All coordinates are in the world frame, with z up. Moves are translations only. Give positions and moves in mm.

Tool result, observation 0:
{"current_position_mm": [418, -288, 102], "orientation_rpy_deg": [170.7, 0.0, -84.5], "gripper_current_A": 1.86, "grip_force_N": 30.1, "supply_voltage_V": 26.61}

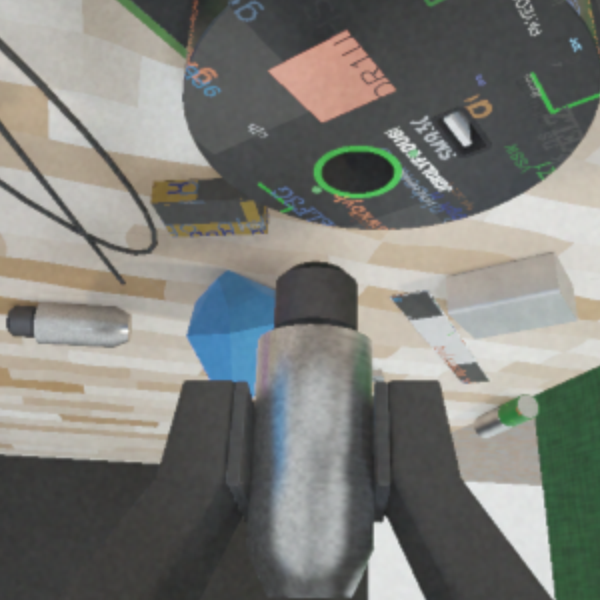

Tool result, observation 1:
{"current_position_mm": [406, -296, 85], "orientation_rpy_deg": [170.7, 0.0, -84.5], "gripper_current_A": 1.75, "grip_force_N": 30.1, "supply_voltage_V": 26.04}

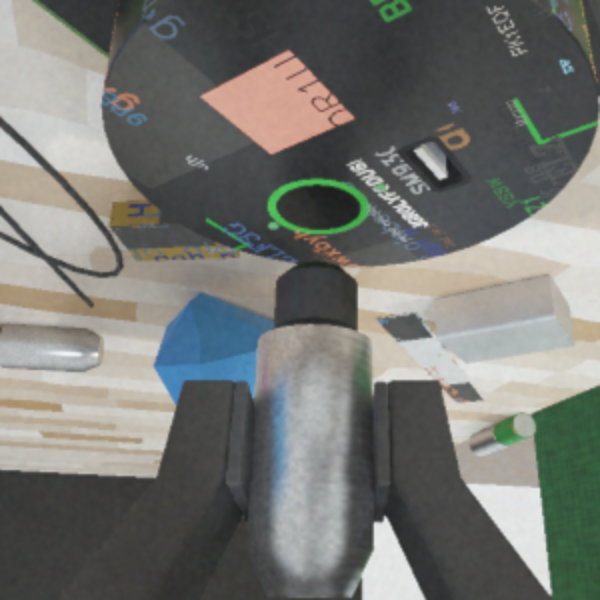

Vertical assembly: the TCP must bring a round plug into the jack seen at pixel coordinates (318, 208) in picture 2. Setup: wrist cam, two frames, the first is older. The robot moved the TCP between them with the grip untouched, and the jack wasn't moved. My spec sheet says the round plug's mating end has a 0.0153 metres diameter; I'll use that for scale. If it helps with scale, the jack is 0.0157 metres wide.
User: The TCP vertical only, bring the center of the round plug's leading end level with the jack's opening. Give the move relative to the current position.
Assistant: [0, 0, -10]
